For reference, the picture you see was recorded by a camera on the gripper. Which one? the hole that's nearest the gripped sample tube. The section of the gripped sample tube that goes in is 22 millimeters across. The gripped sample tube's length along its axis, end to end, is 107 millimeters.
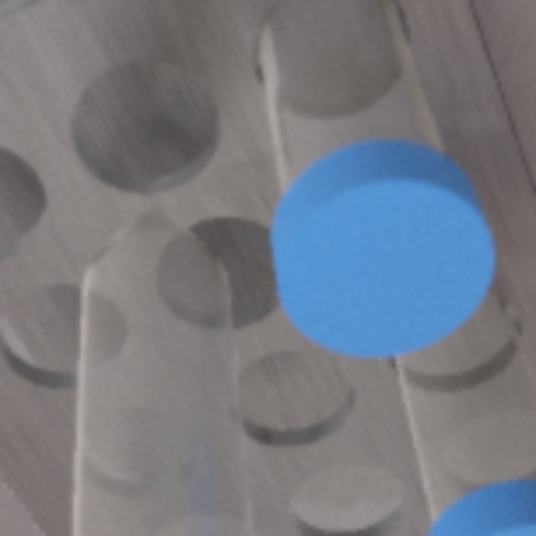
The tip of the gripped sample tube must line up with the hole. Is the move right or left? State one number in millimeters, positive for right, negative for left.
-0.9
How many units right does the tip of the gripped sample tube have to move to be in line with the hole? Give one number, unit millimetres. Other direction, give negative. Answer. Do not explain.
-0.9
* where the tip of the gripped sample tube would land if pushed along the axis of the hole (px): x=153, y=182
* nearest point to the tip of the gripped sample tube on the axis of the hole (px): x=146, y=165
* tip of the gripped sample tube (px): x=153, y=219
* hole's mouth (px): x=146, y=129
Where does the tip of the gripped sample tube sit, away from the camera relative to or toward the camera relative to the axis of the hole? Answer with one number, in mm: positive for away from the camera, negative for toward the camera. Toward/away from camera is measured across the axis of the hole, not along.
+9.9
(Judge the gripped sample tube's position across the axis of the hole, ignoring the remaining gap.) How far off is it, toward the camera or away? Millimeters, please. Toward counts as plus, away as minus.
-9.9 mm
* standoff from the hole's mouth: 11.0 mm
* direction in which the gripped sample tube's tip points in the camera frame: [0.00, -0.67, 0.75]
